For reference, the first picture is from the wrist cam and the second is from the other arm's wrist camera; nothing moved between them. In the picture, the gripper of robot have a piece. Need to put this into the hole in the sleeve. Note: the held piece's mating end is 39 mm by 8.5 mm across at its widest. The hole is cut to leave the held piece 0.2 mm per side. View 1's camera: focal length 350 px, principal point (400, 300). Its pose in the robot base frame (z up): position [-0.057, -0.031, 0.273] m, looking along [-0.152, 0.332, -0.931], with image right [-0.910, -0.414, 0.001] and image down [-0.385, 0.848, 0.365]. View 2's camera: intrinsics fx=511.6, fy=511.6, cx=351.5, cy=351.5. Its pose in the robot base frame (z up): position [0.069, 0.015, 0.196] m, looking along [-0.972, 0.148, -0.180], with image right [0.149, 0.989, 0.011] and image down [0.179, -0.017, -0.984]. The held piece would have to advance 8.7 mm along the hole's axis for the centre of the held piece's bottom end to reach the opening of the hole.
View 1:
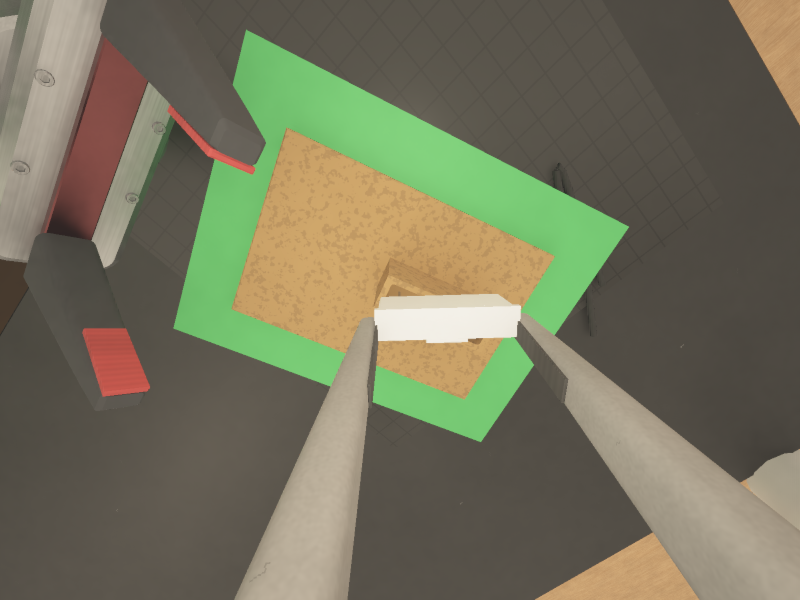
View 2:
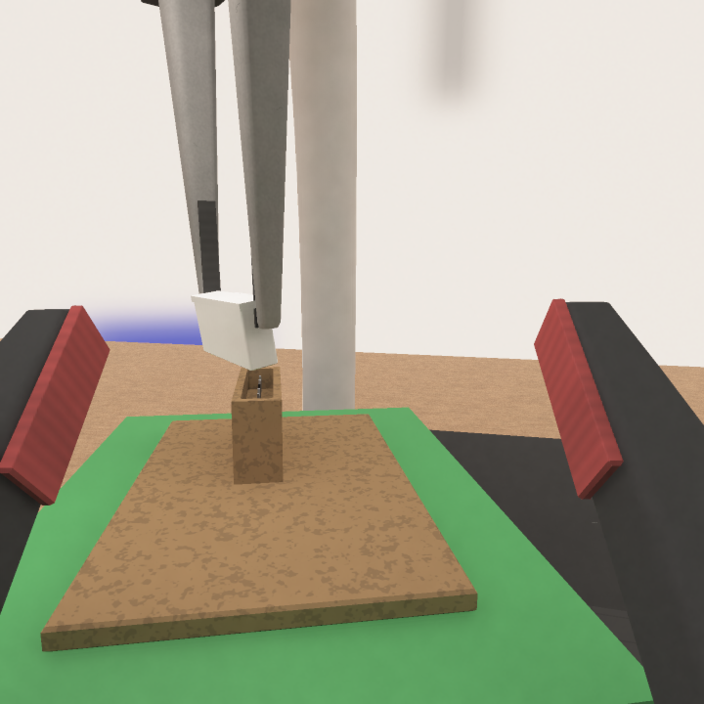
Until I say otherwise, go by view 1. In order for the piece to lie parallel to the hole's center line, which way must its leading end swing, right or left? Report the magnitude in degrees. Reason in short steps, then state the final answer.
Leading end at (439, 307)
10 mm back along its center line: (443, 315)
If it were straight, that would be at (443, 320)
The difference has a component of 1.7 px right
At about 3.32 px/mm, that's 1.7 / 3.32 = 0.5 mm
Its back end leans asin(0.5 / 10) = 3° that way, so its leading end points left
Answer: right, 3 degrees
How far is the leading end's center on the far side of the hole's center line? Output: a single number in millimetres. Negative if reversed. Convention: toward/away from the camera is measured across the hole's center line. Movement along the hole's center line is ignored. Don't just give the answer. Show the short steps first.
View 1: leading end at (439, 307), hole at (436, 315)
View 2: leading end at (237, 356), hole at (258, 381)
Let g be the gap along the axis, d the offset away from view 1's camera, and s the offset to the right in view 1
s ≈ 1.6 mm
In view 1 it looks -2.3 mm out along the axis: 0.42 g + 0.91 d - 0.01 s = -2.3
In view 2 it looks 7.8 mm out along the axis: 0.97 g + 0.15 d + 0.18 s = 7.8
Solving: g = 8.8 mm, d = -6.6 mm
Answer: -6.6
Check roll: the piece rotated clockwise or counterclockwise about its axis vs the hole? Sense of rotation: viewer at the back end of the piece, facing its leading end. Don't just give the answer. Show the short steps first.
Across its leading end, its midline runs from (380, 309) to (498, 306)
Matched to the hole, that would run from (385, 283) to (491, 330)
So it's rolled about 26° counterclockwise
Answer: counterclockwise
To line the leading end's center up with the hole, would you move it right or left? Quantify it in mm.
left, 1.6 mm
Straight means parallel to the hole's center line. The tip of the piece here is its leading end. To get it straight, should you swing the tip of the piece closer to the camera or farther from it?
closer
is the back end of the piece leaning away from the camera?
no
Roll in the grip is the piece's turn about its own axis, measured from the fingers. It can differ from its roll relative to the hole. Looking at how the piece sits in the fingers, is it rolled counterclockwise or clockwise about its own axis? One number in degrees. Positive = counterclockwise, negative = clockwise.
0
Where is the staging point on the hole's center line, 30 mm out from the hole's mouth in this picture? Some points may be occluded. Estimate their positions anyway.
(447, 359)
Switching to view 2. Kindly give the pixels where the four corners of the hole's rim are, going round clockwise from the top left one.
(247, 368), (273, 368), (273, 398), (240, 399)
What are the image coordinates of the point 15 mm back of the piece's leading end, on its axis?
(228, 308)
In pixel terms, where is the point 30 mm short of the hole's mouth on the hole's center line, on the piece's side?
(256, 285)
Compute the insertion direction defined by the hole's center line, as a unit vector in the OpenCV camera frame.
[-0.01, 0.98, 0.18]
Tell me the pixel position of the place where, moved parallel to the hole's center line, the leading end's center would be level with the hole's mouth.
(238, 384)
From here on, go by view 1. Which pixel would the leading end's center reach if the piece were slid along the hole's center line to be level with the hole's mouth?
(436, 298)
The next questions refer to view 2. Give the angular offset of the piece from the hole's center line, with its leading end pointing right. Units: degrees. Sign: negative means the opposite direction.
8
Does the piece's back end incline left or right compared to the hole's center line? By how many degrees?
left, 8 degrees
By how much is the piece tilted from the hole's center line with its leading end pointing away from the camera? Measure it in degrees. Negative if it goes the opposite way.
3
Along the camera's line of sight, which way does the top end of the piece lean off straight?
Toward the camera
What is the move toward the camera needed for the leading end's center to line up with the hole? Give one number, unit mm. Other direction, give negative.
-2.7
